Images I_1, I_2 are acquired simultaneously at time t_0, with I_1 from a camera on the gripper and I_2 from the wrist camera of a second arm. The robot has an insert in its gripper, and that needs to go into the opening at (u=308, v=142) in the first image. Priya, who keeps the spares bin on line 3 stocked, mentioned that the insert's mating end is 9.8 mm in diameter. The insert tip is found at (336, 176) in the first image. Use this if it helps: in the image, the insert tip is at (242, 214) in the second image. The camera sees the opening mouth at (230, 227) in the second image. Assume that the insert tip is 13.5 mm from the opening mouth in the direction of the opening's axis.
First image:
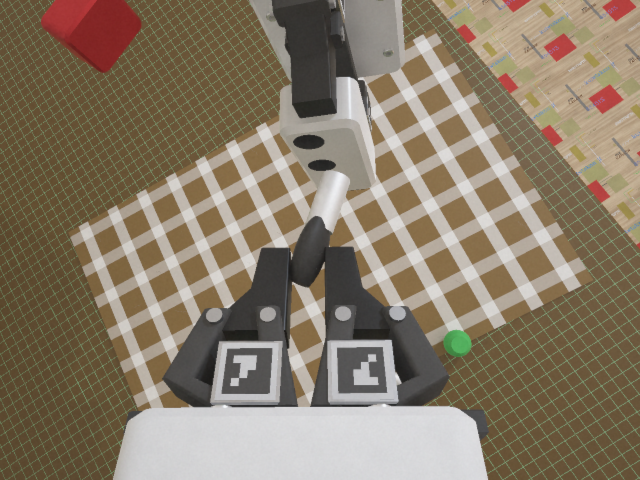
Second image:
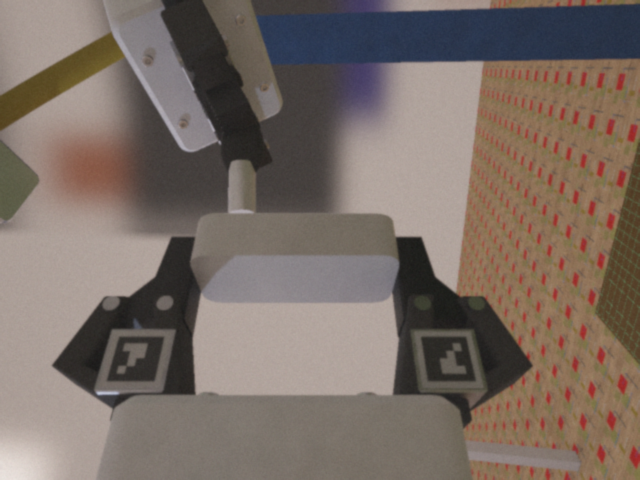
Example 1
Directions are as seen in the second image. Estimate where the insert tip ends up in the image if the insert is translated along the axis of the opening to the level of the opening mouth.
(238, 244)
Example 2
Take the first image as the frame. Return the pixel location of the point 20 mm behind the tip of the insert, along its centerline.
(318, 230)
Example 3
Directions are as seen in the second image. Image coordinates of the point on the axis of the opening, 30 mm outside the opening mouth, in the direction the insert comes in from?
(239, 163)
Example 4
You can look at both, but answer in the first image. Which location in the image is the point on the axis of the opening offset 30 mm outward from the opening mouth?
(309, 224)
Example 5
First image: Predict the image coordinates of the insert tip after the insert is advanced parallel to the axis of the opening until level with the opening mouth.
(336, 140)
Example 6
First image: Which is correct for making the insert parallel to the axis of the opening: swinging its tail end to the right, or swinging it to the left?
Right
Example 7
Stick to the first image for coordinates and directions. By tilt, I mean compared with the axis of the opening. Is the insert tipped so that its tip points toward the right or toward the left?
Its tip points toward the right.
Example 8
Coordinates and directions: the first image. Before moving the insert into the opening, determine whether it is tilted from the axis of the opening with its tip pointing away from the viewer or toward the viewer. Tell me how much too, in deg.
1° toward
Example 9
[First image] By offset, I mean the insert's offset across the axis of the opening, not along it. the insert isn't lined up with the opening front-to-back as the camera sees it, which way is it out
forward, toward the camera
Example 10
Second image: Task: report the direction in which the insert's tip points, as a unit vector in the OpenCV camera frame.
[0.05, 0.95, -0.30]
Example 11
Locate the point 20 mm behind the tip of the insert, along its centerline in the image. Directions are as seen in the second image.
(242, 164)
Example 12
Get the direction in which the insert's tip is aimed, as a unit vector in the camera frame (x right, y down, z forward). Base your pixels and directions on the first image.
[0.32, -0.92, 0.20]
